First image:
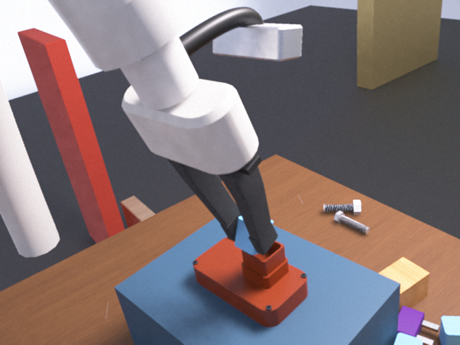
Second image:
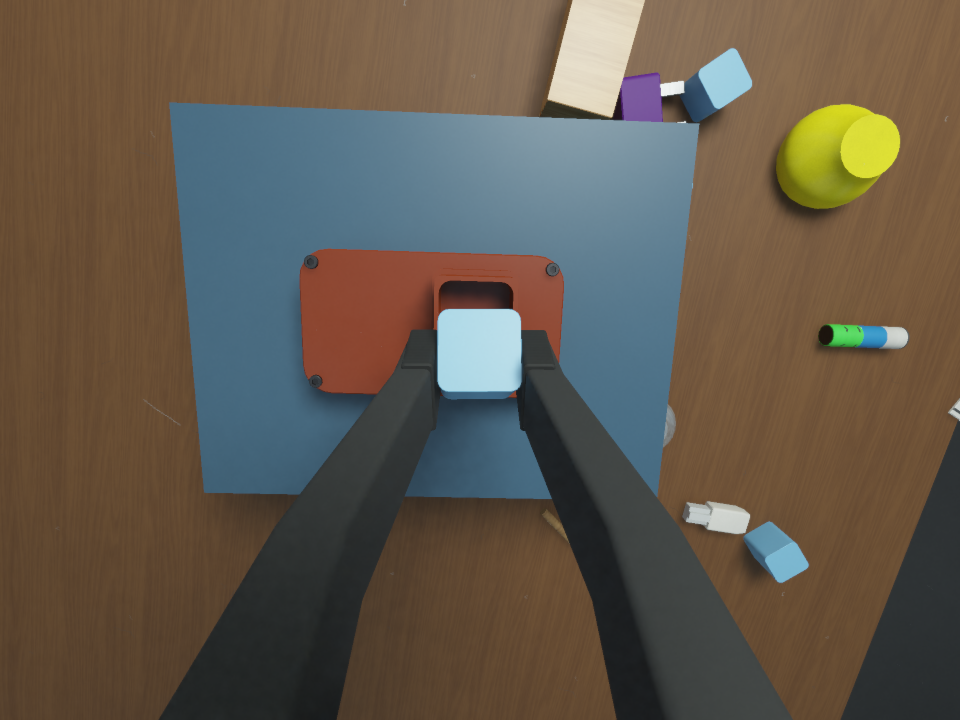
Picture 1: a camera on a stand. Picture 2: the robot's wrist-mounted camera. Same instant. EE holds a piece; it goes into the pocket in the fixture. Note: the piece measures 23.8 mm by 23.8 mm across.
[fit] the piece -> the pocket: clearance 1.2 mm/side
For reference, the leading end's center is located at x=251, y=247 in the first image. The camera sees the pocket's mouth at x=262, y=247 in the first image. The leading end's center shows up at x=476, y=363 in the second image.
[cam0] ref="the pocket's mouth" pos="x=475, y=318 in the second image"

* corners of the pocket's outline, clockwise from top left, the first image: x=242, y=249, x=261, y=235, x=282, y=245, x=264, y=261
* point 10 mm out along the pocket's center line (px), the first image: x=261, y=239
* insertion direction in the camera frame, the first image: [0.13, 0.86, 0.50]
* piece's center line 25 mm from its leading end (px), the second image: x=479, y=350
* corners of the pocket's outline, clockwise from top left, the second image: x=438, y=280, x=514, y=282, x=510, y=356, x=437, y=354
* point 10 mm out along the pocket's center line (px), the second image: x=475, y=322
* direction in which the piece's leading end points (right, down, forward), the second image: [-0.04, 0.16, 0.99]
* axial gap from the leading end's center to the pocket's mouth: 10.5 mm
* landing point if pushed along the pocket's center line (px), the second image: x=476, y=357
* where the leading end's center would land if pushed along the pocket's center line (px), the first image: x=252, y=256

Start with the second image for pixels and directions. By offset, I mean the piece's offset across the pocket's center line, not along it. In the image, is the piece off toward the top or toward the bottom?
Bottom

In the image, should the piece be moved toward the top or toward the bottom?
Top

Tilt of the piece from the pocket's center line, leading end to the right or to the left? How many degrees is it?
left, 1 degree

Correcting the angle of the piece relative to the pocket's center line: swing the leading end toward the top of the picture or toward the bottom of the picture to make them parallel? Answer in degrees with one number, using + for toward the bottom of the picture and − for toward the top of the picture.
-21
